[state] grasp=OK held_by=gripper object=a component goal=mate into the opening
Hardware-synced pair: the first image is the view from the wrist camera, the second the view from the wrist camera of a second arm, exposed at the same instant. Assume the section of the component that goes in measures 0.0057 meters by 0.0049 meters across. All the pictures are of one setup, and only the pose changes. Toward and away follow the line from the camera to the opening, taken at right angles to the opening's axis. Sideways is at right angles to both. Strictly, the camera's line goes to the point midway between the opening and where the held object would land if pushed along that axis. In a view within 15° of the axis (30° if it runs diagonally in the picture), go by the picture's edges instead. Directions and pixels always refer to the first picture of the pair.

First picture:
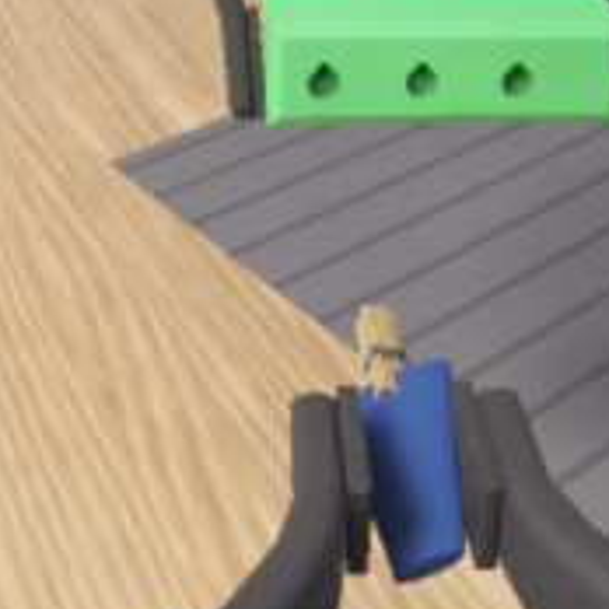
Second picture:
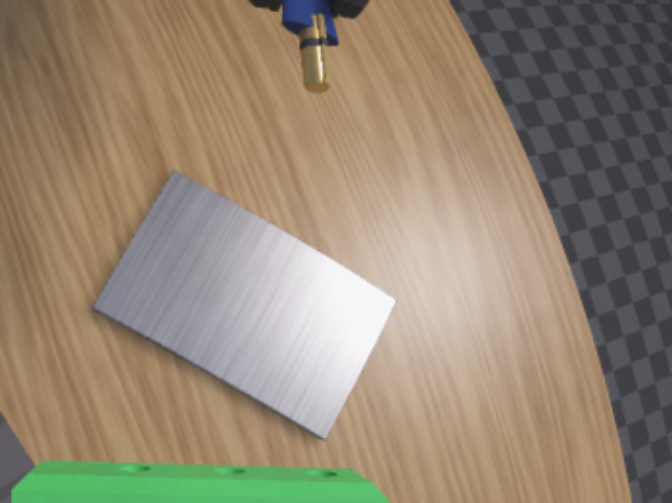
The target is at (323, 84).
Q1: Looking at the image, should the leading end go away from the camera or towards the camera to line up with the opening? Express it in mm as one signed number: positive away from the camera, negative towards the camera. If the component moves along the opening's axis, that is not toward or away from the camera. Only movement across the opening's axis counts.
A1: -4
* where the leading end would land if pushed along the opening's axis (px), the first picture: (329, 104)
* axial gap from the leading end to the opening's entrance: 70 mm

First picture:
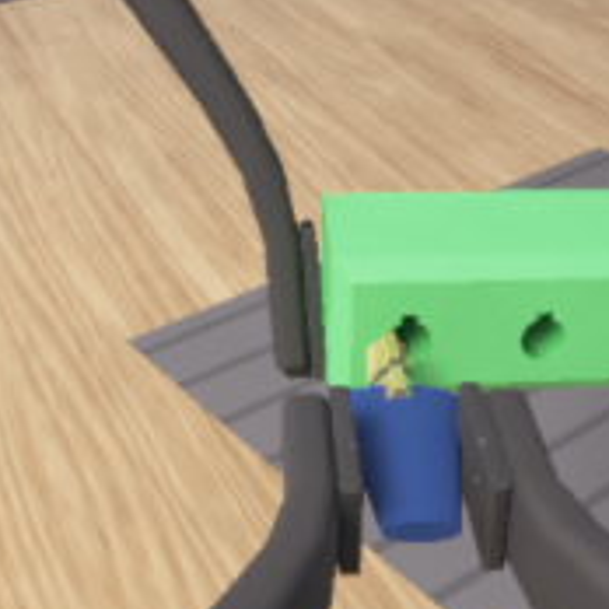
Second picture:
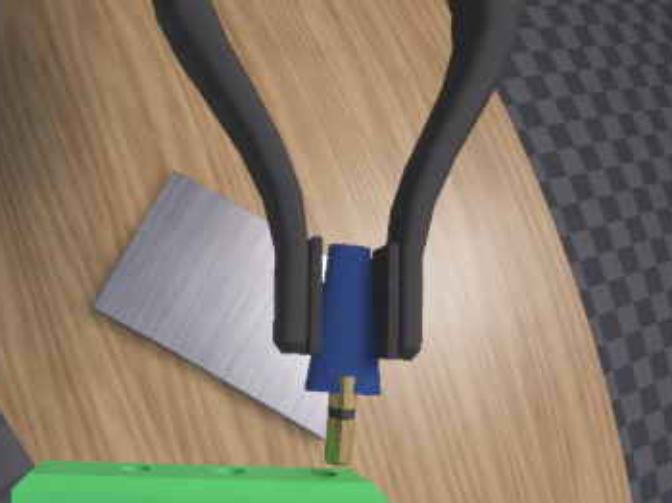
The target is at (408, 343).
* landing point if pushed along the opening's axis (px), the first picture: (385, 347)
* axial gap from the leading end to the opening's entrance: 2 mm

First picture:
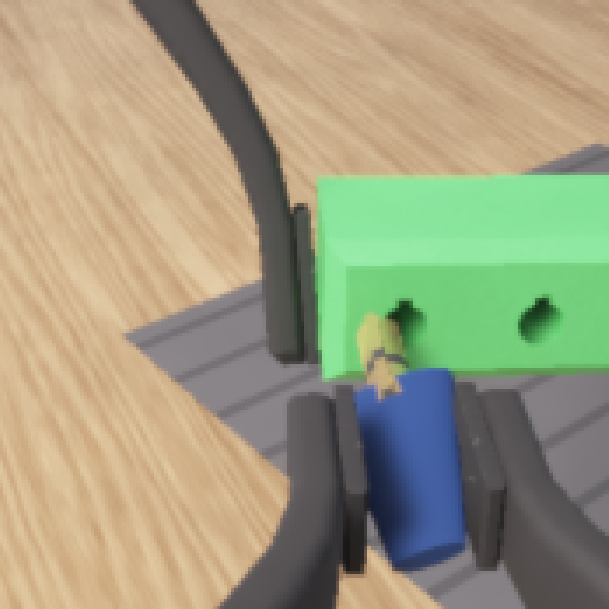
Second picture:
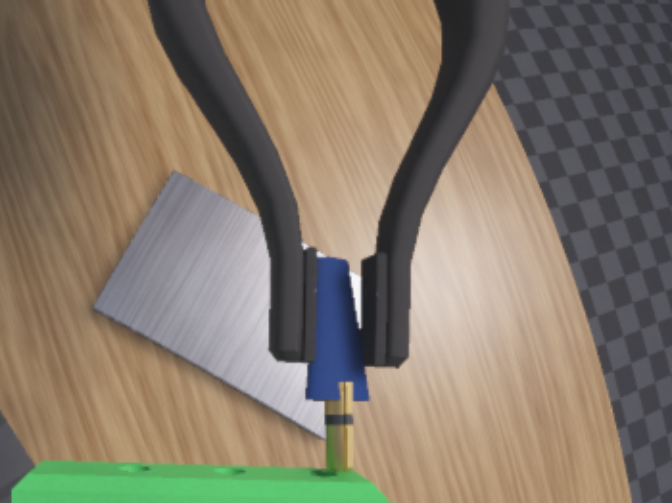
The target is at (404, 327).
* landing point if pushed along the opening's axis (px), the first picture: (377, 329)
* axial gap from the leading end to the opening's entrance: 0 mm

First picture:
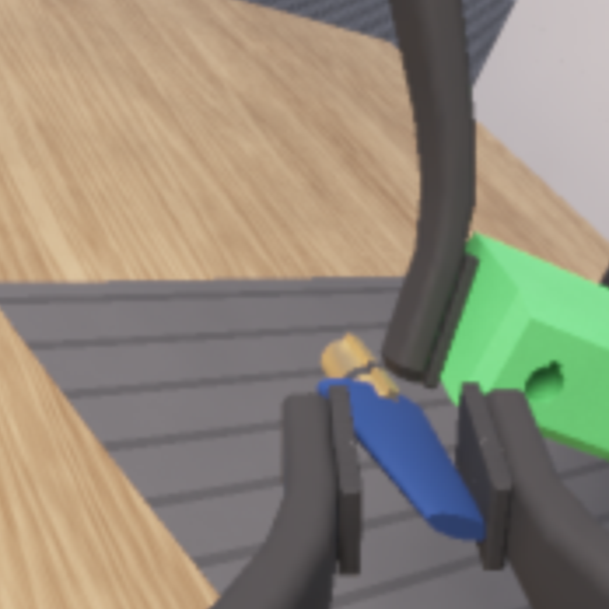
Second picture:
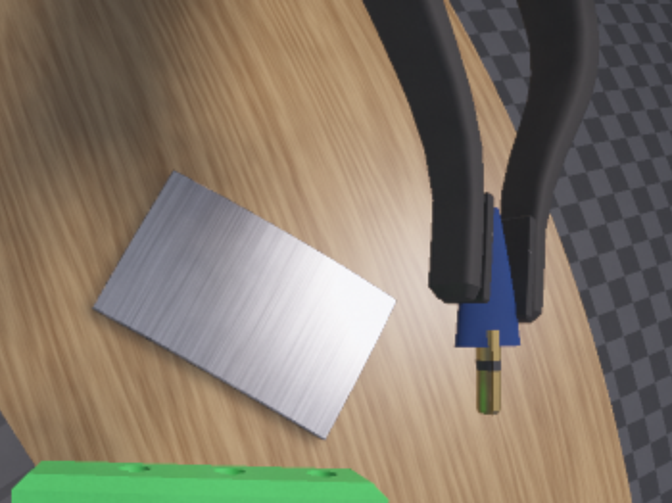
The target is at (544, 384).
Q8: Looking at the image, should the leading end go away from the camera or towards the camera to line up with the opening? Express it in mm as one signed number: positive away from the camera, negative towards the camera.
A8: 25
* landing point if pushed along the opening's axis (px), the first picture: (322, 315)
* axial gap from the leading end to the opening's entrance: 12 mm

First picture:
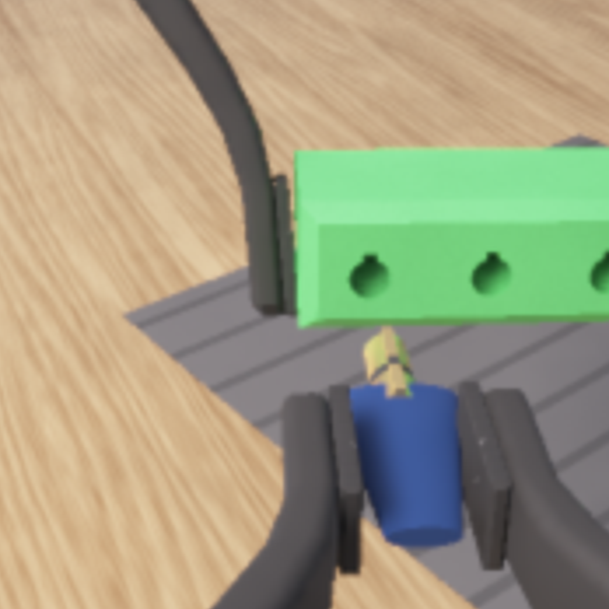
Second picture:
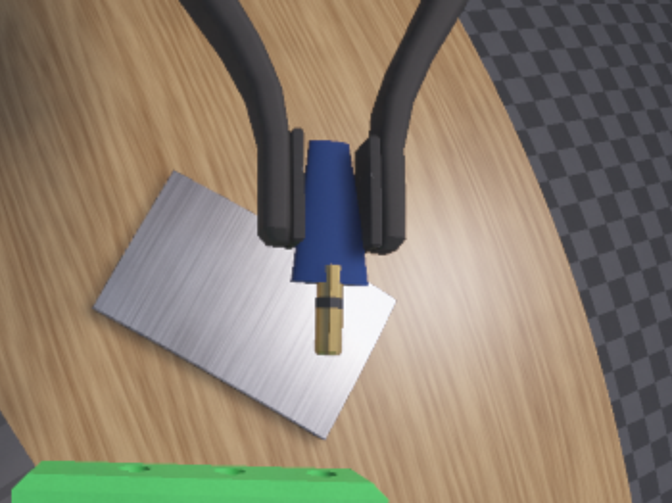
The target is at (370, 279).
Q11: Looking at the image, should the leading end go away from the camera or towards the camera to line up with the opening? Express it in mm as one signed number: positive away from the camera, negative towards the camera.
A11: 0
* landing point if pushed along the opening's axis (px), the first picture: (370, 279)
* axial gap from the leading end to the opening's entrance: 20 mm

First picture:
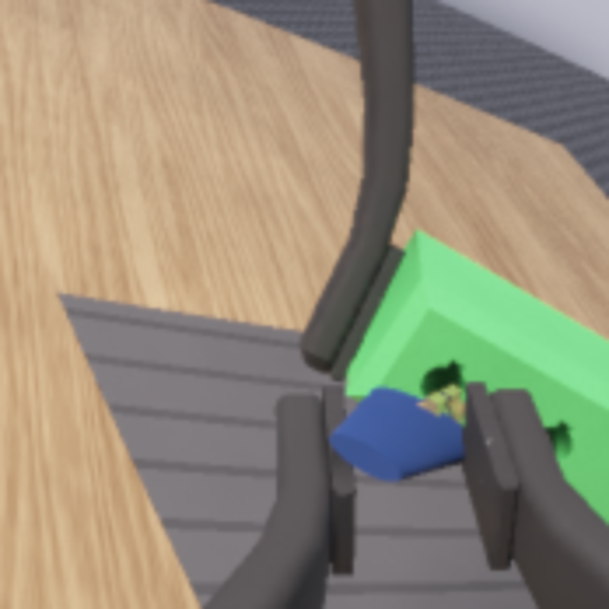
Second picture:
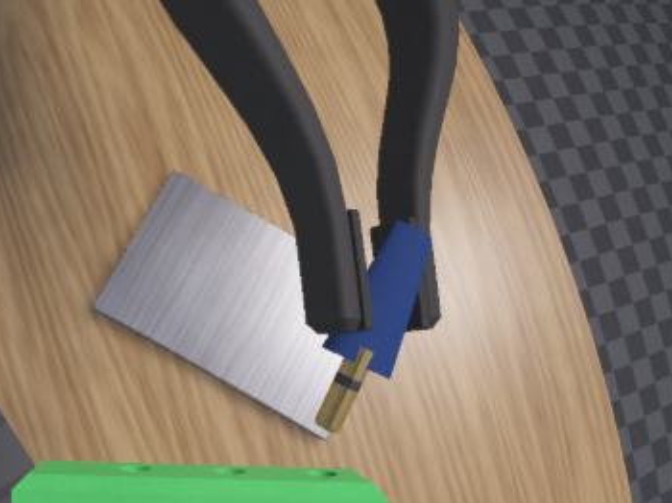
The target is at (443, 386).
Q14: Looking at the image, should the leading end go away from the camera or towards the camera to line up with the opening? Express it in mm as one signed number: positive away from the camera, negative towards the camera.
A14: 0
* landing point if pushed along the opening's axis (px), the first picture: (442, 385)
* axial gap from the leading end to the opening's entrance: 8 mm
